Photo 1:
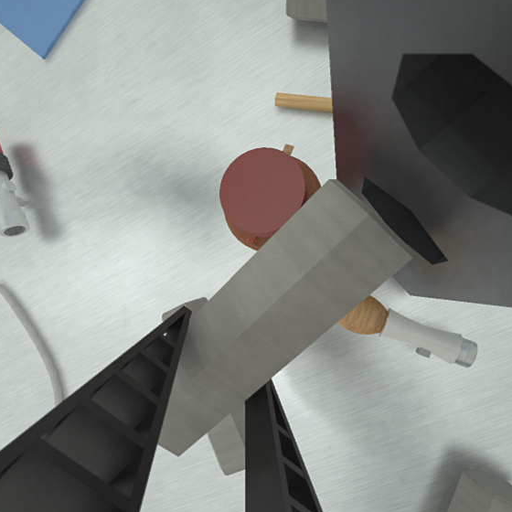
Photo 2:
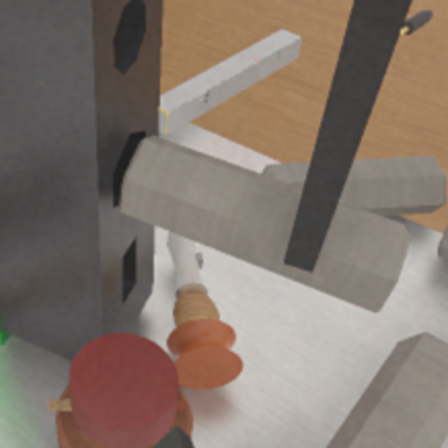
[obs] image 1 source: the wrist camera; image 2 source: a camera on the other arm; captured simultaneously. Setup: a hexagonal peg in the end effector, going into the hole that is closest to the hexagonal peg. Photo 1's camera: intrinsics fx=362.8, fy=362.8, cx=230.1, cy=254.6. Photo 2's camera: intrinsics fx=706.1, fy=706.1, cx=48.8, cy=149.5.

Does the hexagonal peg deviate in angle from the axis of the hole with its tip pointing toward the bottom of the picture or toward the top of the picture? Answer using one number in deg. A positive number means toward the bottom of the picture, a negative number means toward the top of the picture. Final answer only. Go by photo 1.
-3.1
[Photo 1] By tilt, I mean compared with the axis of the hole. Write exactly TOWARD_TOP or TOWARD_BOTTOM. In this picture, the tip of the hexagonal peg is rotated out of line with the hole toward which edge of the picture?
TOWARD_TOP
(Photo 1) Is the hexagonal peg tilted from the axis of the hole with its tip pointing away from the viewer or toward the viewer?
toward
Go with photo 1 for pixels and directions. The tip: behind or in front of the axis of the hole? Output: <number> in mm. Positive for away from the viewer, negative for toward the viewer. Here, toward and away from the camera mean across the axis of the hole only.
-3.6
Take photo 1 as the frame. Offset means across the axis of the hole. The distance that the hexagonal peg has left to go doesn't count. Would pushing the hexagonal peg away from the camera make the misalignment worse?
No
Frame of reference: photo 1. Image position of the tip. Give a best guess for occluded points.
[373, 215]
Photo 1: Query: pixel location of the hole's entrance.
[399, 222]
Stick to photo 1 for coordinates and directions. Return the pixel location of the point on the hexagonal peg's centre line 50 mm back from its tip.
[240, 338]
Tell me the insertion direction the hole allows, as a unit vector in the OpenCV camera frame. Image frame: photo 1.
[0.74, -0.65, -0.17]
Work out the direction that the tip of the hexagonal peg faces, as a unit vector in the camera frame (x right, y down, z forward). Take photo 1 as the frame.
[0.67, -0.69, -0.28]
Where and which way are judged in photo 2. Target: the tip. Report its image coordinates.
[134, 171]
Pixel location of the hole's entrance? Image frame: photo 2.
[129, 168]
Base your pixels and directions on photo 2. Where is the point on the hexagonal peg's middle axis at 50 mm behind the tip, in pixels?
[275, 224]
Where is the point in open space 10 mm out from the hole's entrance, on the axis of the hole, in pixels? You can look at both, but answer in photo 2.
[155, 176]
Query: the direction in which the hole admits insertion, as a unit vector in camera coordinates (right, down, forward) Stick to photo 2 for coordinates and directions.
[-0.86, -0.26, 0.43]
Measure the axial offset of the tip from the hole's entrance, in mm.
4.3 mm
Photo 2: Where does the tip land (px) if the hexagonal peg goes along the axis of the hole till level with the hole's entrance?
[123, 168]
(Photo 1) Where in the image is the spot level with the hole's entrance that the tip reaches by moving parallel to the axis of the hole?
[387, 204]
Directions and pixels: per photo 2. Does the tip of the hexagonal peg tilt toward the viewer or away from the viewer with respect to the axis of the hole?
toward
